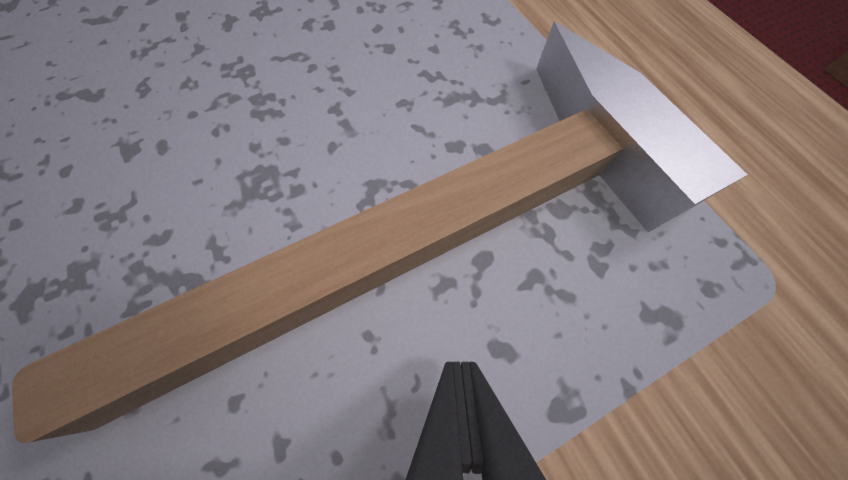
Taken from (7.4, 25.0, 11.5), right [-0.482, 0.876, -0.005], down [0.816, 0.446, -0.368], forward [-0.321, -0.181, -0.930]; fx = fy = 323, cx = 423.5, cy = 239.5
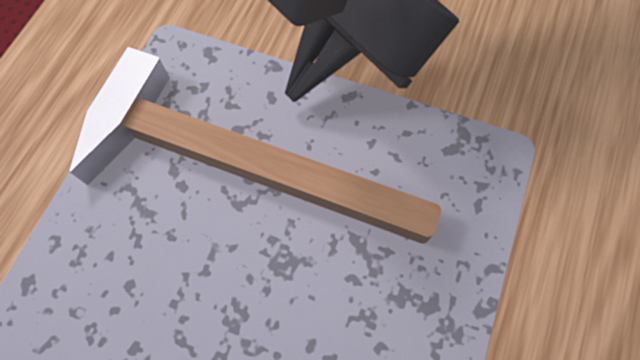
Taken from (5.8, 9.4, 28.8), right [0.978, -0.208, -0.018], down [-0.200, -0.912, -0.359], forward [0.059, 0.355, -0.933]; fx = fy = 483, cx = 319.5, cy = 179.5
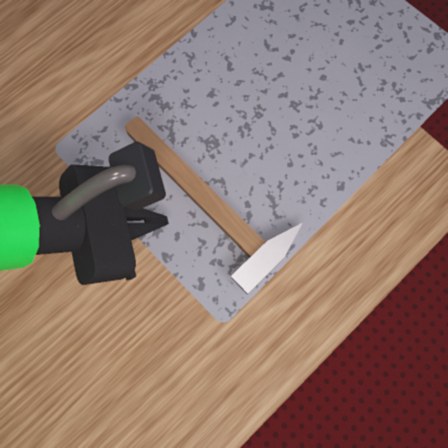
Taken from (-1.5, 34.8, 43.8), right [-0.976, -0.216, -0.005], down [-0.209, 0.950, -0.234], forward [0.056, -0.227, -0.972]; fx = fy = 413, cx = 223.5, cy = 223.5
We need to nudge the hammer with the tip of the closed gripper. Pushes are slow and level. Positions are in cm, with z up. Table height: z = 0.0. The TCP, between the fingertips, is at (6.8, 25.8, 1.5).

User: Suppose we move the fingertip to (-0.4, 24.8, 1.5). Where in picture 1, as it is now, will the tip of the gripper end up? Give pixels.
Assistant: (521, 165)

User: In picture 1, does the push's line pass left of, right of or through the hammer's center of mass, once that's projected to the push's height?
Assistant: Left of it

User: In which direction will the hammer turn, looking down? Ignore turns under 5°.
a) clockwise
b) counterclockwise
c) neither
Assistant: a

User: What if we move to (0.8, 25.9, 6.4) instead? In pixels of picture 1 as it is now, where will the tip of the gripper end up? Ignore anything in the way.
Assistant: (612, 94)
